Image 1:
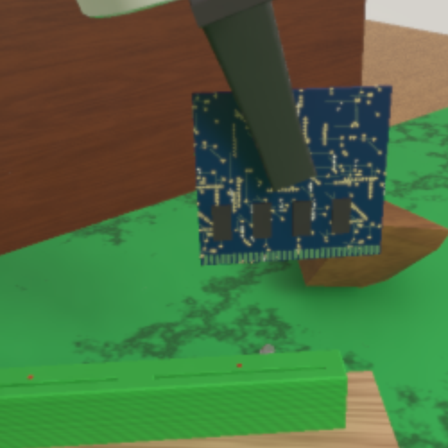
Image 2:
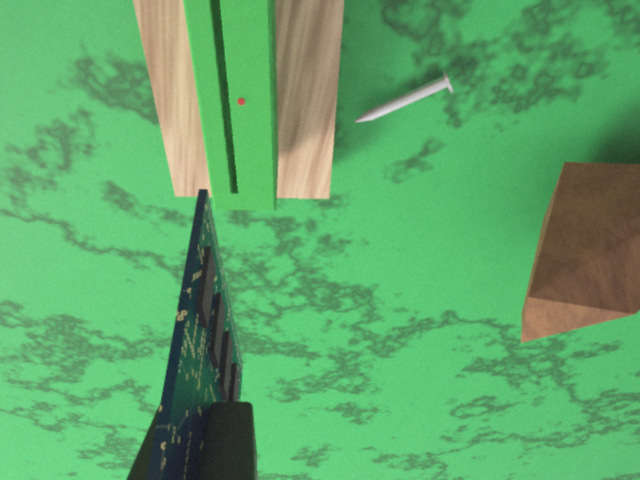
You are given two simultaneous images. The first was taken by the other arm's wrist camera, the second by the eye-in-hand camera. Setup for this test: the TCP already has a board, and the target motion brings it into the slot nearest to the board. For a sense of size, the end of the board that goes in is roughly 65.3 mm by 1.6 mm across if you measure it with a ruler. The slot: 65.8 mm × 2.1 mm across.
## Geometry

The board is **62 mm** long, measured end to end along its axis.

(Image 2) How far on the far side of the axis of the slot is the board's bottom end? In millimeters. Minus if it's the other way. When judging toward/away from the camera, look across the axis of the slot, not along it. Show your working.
Image 2: leading end at (225, 292), slot at (225, 100)
Image 1: leading end at (291, 259), slot at (240, 371)
Let g be the gap along the axis, d the offset away from image 2's camera, and s the offset to the right in image 2
s ≈ 6.1 mm
In image 2 it looks 42.0 mm out along the axis: 0.58 g + 0.82 d - 0.03 s = 42.0
In image 1 it looks 39.8 mm out along the axis: 0.82 g - 0.08 d + 0.57 s = 39.8
Solving: g = 46.1 mm, d = 18.8 mm
So: +18.8
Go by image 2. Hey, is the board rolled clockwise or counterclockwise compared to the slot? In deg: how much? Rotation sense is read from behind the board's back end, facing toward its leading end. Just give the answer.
Counterclockwise, 2°
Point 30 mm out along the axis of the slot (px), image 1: (238, 304)
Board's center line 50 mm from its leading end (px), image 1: (292, 124)
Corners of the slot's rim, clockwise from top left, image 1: (155, 375), (322, 365), (323, 368), (155, 378)
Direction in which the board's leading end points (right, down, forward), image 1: [0.00, 0.87, 0.49]
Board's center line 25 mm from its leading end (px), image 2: (213, 395)
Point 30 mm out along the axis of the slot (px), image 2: (212, 180)
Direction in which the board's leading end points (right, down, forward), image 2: [-0.02, -0.75, 0.66]
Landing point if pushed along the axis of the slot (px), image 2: (240, 159)
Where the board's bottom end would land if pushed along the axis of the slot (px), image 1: (290, 365)
